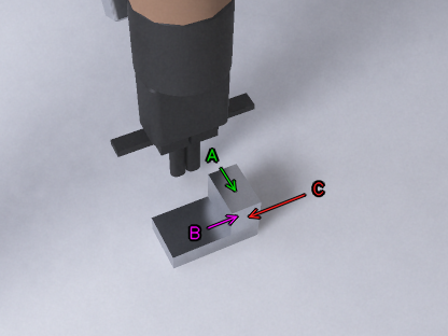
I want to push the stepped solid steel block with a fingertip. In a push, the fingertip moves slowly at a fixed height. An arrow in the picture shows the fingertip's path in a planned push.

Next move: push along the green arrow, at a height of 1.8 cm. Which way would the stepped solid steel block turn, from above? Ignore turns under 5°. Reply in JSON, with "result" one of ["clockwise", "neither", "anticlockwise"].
{"result": "clockwise"}
